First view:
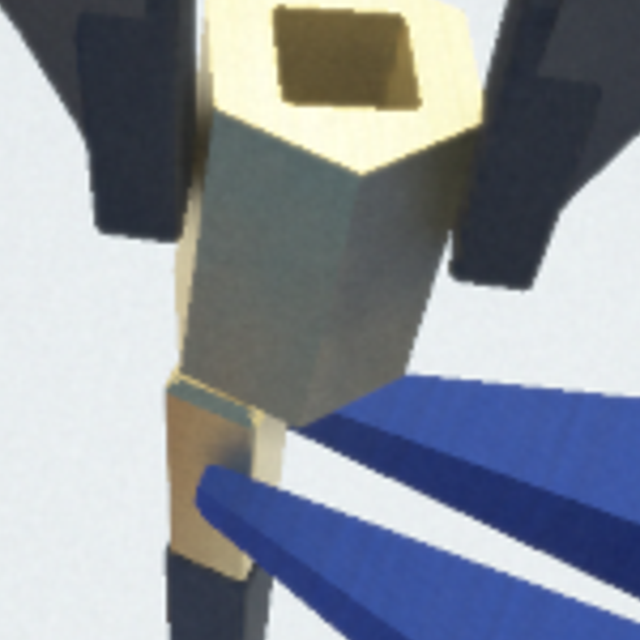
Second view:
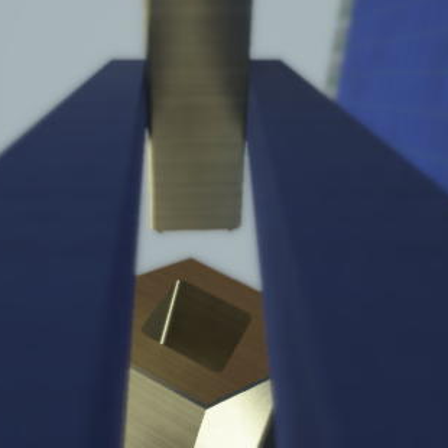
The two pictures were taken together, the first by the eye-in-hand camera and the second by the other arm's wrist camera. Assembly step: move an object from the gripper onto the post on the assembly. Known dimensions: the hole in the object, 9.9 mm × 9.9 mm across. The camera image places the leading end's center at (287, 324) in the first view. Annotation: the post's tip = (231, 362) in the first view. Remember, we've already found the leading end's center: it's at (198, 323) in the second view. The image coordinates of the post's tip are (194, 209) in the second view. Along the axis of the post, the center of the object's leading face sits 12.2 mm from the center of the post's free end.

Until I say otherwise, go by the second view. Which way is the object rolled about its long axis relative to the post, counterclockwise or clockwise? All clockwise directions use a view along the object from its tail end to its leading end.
Counterclockwise

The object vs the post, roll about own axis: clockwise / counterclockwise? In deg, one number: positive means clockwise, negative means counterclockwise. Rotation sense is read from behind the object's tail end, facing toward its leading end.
-28

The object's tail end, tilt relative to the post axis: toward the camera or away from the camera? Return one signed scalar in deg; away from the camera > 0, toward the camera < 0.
-1

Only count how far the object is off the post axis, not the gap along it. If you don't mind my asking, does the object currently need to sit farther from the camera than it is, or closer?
farther

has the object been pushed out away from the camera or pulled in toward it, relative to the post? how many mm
pulled in toward the camera, 5.1 mm

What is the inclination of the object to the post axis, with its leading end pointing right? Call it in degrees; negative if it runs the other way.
+11

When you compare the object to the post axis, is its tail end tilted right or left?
Left
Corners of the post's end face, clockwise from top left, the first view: (210, 312), (288, 345), (252, 415), (173, 380)
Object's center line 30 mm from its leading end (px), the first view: (344, 60)
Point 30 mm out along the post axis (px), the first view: (239, 182)
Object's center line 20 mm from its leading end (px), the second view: (166, 432)
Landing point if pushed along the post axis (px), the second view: (199, 242)
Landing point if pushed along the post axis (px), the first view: (280, 387)

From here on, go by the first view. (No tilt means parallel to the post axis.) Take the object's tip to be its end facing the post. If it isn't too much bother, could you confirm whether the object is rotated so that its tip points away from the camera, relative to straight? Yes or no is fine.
No

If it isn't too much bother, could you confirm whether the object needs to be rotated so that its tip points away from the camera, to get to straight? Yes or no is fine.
Yes
